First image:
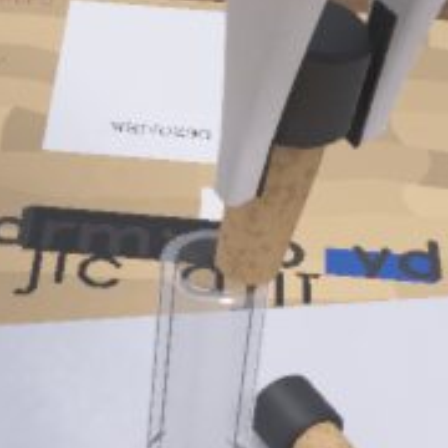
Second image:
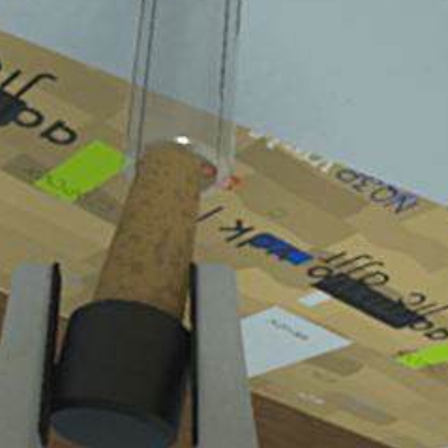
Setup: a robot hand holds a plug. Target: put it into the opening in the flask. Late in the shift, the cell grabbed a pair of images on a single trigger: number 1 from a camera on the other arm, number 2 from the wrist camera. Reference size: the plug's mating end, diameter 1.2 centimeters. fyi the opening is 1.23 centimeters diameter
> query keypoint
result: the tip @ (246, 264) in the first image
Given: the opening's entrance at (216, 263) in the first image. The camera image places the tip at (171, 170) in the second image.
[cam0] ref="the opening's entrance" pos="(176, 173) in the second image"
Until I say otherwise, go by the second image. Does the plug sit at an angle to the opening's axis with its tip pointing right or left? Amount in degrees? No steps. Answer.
Right, 7°
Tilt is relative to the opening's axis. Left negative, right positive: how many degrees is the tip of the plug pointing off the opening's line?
7°
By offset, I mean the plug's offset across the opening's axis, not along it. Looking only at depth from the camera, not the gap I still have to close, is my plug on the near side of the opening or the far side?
It's on the near side.
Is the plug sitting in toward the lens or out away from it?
in
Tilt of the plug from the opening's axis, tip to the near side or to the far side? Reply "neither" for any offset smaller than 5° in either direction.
neither
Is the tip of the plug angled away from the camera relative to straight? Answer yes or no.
yes
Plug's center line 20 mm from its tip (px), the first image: (278, 151)
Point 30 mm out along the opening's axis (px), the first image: (234, 93)
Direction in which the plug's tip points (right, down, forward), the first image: [-0.18, 0.79, 0.59]
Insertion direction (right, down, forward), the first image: [-0.06, 0.79, 0.62]
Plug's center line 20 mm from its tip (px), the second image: (142, 290)
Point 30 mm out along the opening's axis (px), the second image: (159, 358)
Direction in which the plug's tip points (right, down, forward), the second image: [0.19, -0.87, 0.46]
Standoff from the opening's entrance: 3.6 mm
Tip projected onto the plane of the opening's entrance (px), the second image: (172, 149)
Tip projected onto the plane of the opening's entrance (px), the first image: (244, 284)
